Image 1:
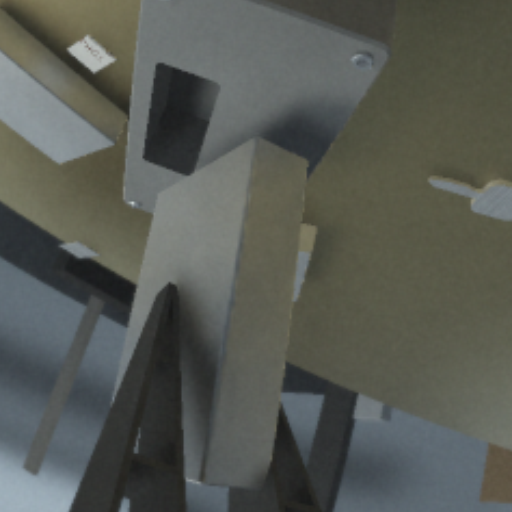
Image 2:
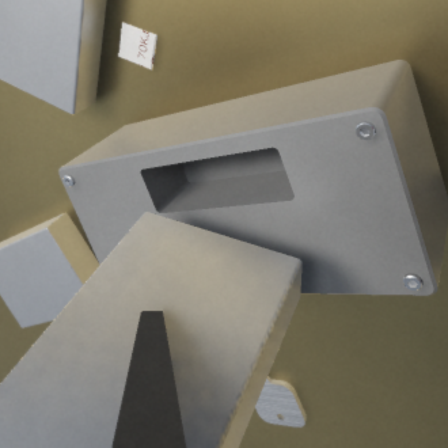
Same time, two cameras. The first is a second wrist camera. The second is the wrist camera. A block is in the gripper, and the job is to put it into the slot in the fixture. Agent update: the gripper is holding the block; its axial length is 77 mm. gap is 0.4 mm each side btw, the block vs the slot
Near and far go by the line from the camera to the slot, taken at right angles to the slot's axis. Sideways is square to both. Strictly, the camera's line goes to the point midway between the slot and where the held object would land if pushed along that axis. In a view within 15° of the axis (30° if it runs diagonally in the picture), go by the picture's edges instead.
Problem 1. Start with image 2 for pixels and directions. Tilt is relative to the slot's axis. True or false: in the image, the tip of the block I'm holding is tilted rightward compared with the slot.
False

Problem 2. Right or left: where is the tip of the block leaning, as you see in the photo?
left

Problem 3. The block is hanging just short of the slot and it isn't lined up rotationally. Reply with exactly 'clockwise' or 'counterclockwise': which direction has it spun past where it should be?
clockwise

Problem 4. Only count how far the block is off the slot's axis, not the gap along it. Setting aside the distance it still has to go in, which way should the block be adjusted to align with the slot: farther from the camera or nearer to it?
Nearer

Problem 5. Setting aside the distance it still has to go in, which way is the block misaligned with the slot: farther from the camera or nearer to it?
Farther

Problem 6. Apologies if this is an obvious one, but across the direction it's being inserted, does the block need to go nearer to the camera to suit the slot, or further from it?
nearer

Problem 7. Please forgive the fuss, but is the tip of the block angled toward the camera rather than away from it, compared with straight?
Yes

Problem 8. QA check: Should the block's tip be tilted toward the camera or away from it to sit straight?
The tip should be tilted 6° away from the camera.

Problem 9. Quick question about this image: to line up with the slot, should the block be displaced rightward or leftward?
It should be displaced leftward.

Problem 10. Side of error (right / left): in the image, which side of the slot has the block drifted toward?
Right
